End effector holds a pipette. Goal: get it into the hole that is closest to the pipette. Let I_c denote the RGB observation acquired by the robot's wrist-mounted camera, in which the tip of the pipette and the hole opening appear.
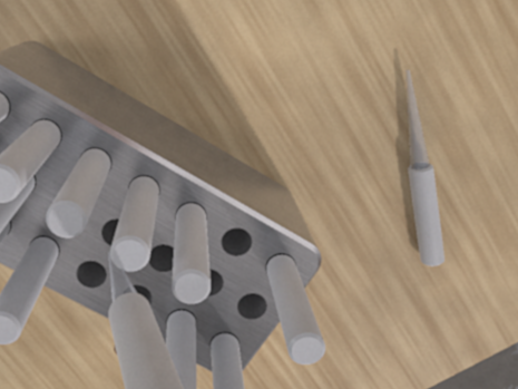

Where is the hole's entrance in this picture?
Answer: [117, 233]

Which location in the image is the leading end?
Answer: [110, 252]

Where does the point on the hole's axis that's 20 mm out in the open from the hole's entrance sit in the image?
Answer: [110, 256]

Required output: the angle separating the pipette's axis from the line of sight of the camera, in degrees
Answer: 20 degrees

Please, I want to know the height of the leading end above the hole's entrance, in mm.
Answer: 19.0 mm

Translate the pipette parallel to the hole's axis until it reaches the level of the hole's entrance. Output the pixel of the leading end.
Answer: [116, 231]

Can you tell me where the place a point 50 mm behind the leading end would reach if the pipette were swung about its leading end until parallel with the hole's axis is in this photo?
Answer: [87, 332]

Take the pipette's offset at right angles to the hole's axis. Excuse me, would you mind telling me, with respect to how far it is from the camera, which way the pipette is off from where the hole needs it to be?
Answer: Too near the camera

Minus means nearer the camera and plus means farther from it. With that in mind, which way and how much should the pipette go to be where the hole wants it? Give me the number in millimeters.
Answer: +0.8 mm

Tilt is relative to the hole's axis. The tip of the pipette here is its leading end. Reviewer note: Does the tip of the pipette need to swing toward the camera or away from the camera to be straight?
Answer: The tip needs to swing 11° toward the camera.

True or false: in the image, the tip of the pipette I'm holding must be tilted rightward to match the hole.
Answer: True

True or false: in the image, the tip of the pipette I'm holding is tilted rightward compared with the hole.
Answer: False
